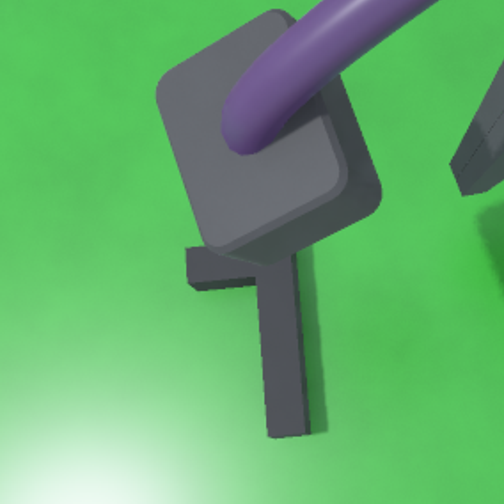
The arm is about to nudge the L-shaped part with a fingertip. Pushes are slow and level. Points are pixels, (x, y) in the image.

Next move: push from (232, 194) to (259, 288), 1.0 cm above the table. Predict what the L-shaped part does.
It slides along with almost no turn.
